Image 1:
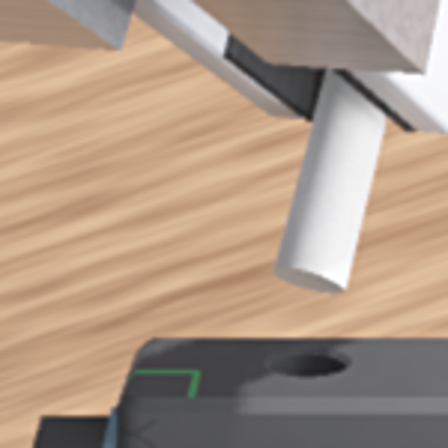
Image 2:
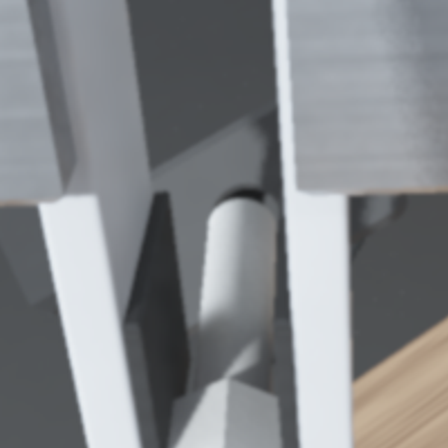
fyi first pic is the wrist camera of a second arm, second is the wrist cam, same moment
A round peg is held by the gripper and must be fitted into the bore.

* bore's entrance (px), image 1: [307, 361]
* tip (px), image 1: [308, 280]
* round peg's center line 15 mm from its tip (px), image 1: [345, 136]
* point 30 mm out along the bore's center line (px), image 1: [307, 53]
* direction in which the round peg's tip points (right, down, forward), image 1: [-0.24, 0.85, -0.47]
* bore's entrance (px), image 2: [248, 220]
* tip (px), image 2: [242, 226]
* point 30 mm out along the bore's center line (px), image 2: [222, 242]
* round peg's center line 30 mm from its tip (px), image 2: [230, 430]
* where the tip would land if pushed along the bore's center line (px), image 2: [248, 221]
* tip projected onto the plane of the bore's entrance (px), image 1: [308, 361]
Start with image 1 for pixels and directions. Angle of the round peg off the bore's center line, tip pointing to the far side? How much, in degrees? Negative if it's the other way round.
-30
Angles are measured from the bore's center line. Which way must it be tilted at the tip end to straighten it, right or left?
right
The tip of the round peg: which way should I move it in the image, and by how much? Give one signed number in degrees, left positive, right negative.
-14°
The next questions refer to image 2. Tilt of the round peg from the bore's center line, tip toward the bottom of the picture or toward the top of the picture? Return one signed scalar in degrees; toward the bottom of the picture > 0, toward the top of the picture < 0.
-33
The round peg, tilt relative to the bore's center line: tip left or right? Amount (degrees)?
left, 2°
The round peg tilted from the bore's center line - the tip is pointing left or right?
left
